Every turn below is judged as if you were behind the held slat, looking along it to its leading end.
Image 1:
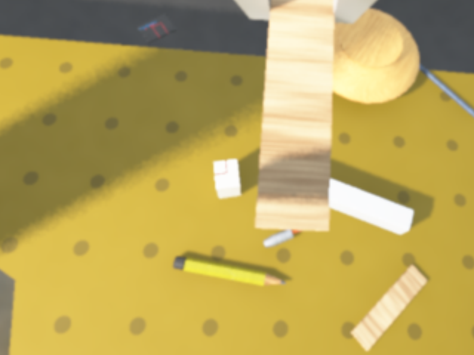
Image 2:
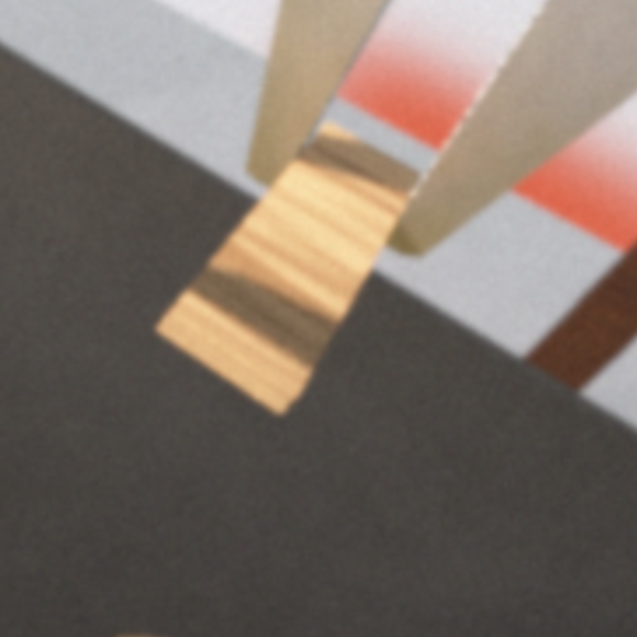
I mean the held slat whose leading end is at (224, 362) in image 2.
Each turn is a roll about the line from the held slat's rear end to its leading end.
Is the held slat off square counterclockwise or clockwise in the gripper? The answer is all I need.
counterclockwise
